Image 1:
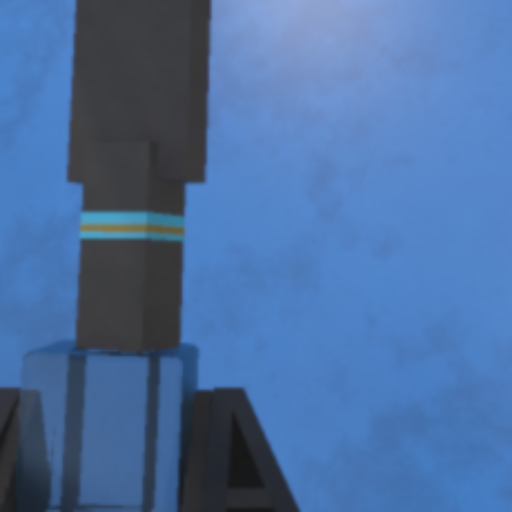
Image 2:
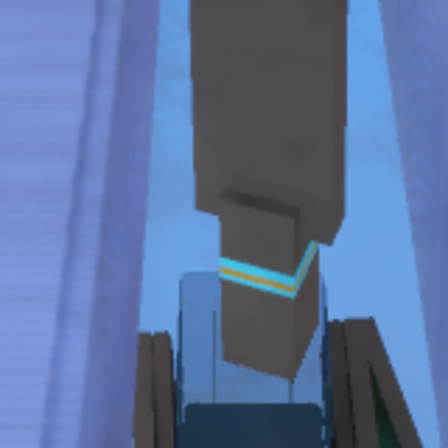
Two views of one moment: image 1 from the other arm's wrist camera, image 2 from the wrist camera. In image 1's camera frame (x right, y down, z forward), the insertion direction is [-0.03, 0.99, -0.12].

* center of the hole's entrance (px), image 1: (116, 347)
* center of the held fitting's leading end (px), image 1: (128, 348)
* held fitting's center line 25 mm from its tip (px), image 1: (140, 49)
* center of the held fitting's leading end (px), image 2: (271, 344)
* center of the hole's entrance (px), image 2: (253, 325)
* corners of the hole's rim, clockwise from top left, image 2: (214, 295), (290, 294), (293, 356), (213, 356)
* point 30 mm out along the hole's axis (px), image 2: (252, 30)
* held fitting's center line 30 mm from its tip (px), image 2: (268, 41)
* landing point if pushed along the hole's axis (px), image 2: (271, 346)
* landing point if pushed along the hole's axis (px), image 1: (128, 351)
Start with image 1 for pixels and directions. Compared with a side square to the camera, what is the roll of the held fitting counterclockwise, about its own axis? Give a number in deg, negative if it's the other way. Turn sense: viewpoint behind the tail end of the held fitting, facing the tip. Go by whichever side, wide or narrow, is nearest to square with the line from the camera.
-32
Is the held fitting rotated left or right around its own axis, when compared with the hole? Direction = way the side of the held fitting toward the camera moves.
left
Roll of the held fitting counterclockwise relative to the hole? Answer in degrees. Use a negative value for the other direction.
-21
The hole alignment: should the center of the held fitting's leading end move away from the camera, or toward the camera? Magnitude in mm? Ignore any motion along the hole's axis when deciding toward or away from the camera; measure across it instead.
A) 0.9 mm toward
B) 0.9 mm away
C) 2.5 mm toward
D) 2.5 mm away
D
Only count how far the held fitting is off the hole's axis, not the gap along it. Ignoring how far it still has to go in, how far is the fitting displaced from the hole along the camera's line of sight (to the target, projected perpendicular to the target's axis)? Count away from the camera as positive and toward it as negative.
-2.5 mm
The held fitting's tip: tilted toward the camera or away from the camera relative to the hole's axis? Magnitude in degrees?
toward, 1 deg
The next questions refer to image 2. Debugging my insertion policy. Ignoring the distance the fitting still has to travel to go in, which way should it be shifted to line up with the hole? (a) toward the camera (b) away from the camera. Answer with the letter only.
b
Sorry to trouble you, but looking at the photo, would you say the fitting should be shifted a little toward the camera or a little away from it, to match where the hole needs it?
away
